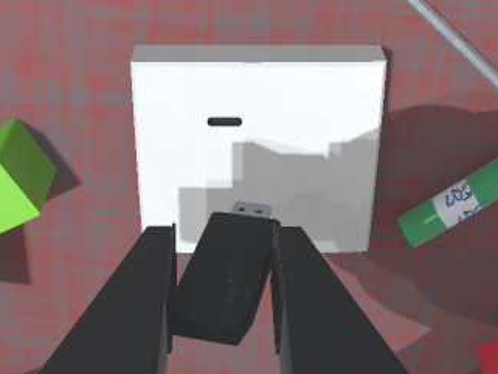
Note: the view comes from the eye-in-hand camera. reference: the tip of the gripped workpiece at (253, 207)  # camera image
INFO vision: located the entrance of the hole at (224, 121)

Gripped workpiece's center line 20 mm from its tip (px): (232, 261)
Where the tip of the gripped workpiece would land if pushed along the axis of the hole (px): (251, 139)

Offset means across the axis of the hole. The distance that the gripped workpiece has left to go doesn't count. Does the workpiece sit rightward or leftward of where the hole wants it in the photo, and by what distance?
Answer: Rightward, 7 mm

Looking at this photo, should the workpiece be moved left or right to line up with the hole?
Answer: It should be moved left.

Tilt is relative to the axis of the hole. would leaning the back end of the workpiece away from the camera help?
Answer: yes

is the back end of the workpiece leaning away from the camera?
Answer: no

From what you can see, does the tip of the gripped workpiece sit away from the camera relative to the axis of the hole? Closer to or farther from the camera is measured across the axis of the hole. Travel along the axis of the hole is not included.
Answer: Yes

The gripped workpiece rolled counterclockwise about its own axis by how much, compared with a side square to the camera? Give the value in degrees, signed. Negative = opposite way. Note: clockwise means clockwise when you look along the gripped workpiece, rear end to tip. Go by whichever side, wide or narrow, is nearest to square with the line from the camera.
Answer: 16

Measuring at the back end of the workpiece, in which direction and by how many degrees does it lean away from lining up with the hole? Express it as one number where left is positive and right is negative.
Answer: +12°

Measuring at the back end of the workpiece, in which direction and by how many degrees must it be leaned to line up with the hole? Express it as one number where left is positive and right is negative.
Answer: -12°
